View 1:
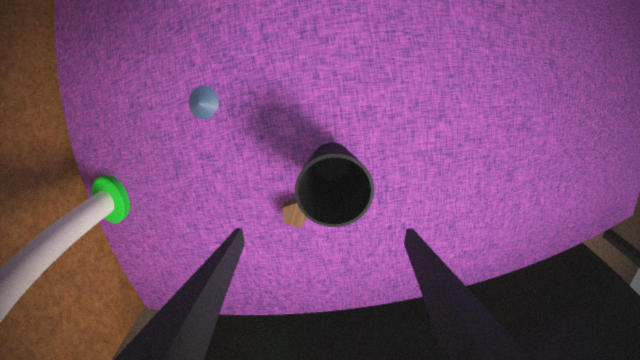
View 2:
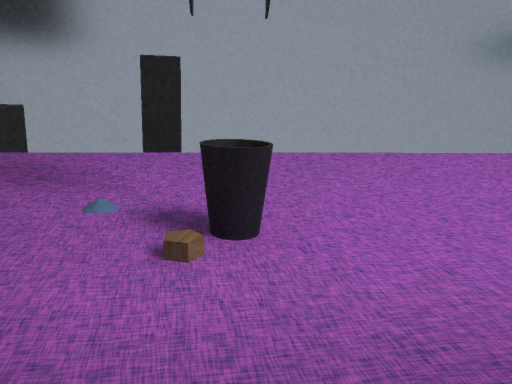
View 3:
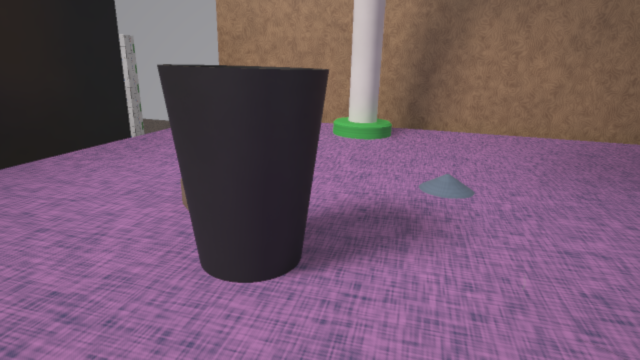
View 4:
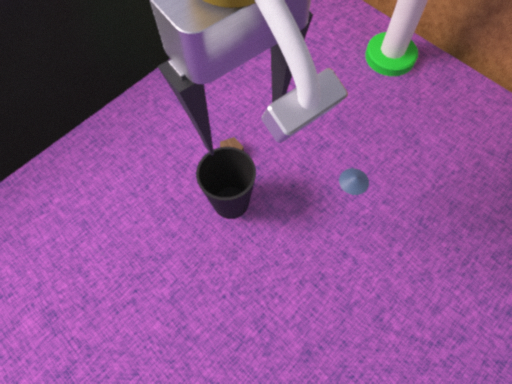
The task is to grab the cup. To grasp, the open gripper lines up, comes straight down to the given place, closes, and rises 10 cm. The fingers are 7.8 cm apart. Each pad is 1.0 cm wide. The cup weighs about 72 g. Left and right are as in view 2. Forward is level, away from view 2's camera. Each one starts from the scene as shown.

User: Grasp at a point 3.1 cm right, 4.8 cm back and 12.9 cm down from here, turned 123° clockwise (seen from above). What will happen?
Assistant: The fingers miss it, and close on air.

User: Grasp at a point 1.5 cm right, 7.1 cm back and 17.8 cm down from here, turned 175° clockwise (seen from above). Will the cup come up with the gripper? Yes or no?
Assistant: No
